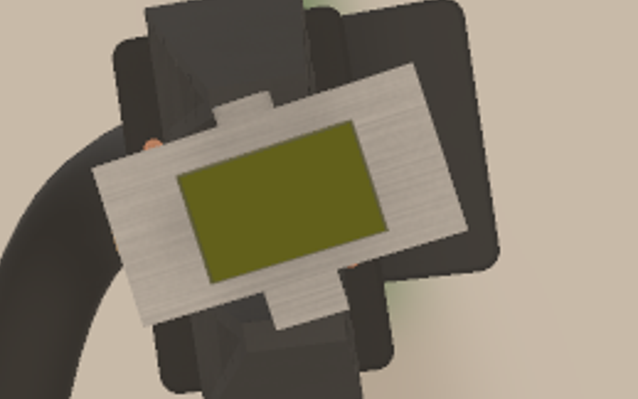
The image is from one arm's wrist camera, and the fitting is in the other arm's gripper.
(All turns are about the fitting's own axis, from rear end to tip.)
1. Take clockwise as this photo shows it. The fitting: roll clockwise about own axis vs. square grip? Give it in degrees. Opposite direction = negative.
-9
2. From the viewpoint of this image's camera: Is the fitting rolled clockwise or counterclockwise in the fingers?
counterclockwise
